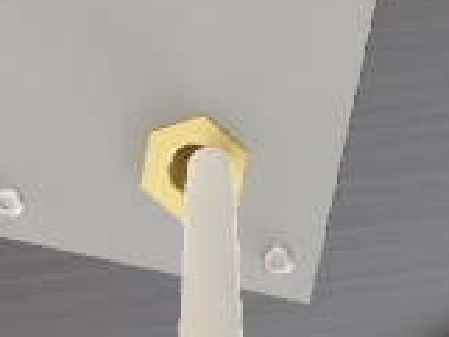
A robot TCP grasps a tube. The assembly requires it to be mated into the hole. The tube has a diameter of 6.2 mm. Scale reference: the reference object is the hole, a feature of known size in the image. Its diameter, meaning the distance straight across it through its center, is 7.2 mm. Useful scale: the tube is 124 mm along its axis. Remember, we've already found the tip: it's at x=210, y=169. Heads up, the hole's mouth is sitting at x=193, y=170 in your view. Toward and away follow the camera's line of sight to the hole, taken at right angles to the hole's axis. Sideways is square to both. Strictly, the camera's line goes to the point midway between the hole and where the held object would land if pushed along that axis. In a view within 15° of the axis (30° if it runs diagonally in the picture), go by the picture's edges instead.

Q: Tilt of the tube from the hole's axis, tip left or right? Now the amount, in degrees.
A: left, 7°
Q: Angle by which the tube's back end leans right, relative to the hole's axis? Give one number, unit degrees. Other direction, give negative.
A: 7
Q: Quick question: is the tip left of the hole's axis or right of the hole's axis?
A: right
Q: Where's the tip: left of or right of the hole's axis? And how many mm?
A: right, 2.0 mm
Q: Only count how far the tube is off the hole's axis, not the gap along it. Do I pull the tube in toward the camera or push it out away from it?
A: Push it out away from the camera, 3.1 mm.
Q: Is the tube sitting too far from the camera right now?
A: No
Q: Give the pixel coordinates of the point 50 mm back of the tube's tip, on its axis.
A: x=210, y=307
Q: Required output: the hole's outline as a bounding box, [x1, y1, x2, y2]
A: [167, 144, 220, 195]
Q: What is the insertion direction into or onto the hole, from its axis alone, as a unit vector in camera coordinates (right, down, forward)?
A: [0.13, -0.36, 0.93]
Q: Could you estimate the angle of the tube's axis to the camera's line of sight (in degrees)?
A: 17°
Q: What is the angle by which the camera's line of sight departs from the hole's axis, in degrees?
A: 18°
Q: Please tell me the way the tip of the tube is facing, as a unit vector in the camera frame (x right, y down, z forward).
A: [-0.01, -0.37, 0.93]
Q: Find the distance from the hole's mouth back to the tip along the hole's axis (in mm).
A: 6.1 mm
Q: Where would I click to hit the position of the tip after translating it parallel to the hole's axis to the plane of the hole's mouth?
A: x=216, y=157
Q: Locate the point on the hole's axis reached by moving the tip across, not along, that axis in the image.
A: x=187, y=182
